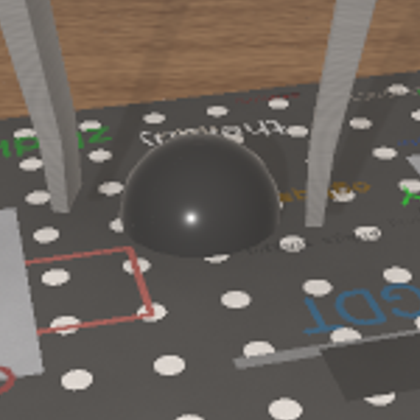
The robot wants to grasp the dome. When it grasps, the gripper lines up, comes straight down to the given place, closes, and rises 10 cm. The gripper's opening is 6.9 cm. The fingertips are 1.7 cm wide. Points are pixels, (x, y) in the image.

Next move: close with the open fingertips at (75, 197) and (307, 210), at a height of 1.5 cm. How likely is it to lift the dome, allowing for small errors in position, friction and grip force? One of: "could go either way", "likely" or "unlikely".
unlikely
